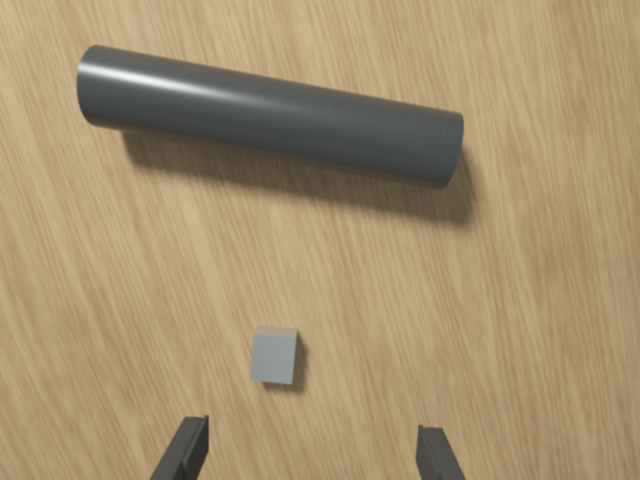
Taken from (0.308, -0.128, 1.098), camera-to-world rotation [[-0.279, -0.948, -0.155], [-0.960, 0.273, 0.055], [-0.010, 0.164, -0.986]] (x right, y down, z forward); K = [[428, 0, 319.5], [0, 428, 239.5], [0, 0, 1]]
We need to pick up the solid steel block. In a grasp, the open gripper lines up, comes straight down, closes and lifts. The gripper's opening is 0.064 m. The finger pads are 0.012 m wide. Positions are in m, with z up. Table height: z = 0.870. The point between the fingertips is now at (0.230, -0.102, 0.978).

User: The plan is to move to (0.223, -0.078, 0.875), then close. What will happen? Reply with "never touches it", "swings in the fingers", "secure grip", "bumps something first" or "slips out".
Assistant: secure grip

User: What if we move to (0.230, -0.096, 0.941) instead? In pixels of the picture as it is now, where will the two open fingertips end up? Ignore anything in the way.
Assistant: (220, 378) and (382, 385)

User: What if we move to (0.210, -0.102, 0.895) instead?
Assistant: (265, 368) and (391, 374)

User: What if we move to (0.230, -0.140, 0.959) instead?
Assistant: (328, 371) and (512, 379)
